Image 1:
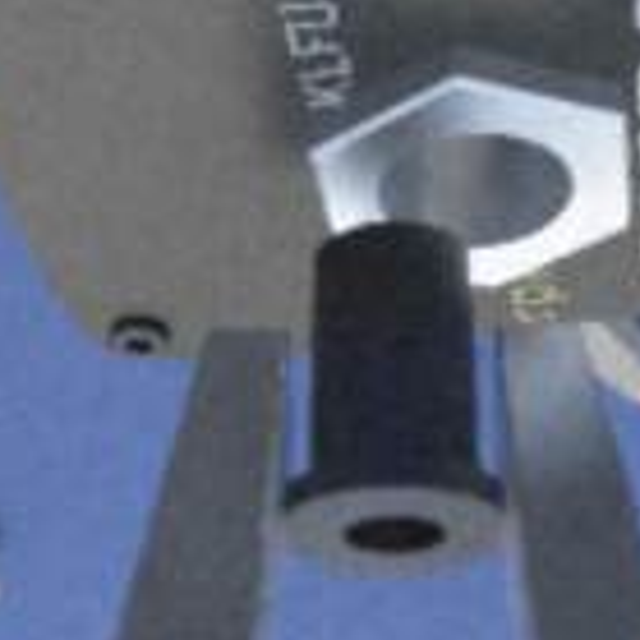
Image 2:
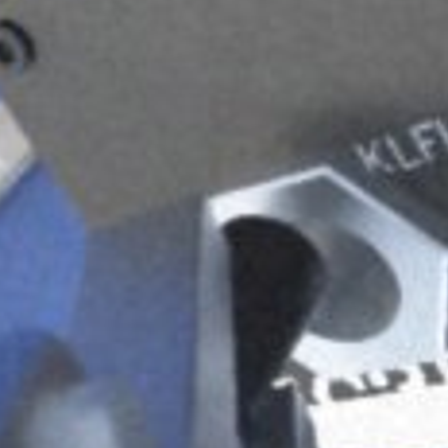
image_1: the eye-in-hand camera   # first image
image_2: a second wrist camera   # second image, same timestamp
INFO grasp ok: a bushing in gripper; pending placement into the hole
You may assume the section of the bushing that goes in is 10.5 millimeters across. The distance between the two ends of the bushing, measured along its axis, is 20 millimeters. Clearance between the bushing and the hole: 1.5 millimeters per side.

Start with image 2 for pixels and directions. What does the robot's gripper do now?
Move the bushing 0.5 cm to the right and 0.4 cm further from the camera. Then push it straight in.
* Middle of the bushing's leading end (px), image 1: (392, 263)
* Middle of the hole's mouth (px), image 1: (476, 194)
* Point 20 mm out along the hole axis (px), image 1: (494, 456)
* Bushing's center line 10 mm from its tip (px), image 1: (393, 396)
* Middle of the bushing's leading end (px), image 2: (269, 267)
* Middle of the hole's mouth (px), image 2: (325, 283)
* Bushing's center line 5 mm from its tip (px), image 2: (243, 306)
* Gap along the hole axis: 0.5 cm
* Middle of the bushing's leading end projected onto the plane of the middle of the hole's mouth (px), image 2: (292, 230)
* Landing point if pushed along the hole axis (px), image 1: (390, 203)
